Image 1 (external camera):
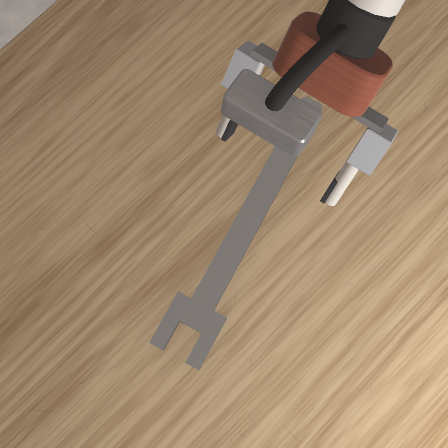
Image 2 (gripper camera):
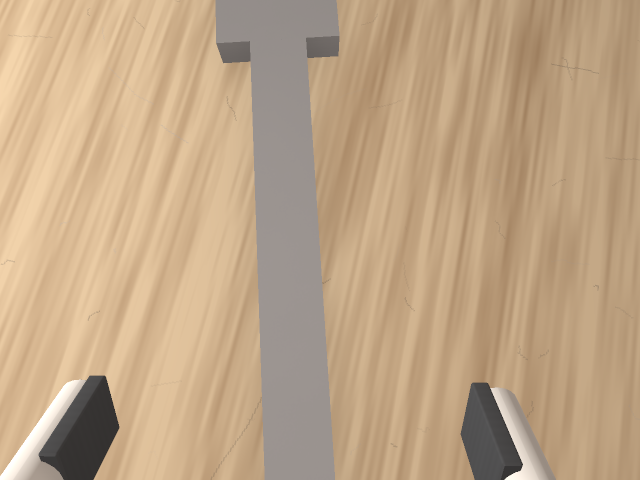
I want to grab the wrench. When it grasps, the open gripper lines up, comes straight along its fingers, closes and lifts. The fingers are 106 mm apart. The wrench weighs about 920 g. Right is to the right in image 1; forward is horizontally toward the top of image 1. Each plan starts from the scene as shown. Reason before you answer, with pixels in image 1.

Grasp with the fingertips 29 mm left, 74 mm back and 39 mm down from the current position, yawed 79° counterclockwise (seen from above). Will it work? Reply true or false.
Open fingertips: (207, 287) and (280, 212)
Their height above the table: 3 mm
Way in: a finger hits the wrench at (267, 190).
Answer: false

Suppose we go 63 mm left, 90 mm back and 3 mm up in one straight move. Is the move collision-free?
Path of the gripper's tip: (275, 166) to (210, 259)
Height above the table: 42 mm to 45 mm
Nothing is in the way.
Answer: Yes.

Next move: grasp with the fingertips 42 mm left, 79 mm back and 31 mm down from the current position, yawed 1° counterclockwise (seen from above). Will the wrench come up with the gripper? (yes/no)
Open fingertips: (186, 225) and (278, 281)
Their height above the table: 11 mm
Way in: clear.
The fingers overlap it by 12 mm from their tips.
Width at the pads: 25 mm
Once gripped, the pads press on it about 5° from head-on.
Weight: about 920 g
Center of mass: (239, 236)
The pads can hold that.
Answer: yes

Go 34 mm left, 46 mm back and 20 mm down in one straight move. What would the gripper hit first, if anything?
Path of the gripper's tip: (275, 166) to (240, 218)
Height above the table: 42 mm to 22 mm
Nothing is in the way.
Answer: Nothing

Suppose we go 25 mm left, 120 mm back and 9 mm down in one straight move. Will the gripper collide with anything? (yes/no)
Path of the gripper's tip: (275, 166) to (250, 292)
Height above the table: 42 mm to 33 mm
Nothing is in the way.
Answer: no
